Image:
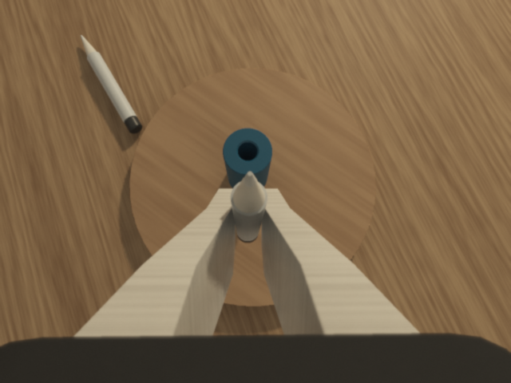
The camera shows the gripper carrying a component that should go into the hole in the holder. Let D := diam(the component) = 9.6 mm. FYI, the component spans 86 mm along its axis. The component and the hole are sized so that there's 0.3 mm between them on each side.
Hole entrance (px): (247, 150)
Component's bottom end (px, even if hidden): (247, 232)
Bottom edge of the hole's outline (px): (247, 160)
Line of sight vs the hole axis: 19.8°
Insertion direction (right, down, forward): [-0.02, 0.23, 0.97]
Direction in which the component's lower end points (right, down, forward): [-0.03, 0.25, 0.97]
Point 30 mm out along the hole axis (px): (247, 126)
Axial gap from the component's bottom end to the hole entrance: 13.8 mm
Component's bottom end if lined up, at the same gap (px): (247, 140)
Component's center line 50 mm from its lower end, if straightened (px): (247, 214)
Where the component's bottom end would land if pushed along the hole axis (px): (247, 235)
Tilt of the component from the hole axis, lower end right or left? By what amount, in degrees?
Left, 0.4°
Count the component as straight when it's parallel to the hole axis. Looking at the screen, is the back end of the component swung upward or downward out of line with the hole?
upward
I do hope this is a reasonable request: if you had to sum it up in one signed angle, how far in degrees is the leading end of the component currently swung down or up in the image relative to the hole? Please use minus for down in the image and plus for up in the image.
-1.6°
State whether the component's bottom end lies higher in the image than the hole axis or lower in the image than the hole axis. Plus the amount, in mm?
Lower, 43.0 mm
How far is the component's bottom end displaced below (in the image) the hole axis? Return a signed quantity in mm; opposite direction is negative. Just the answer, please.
43.0
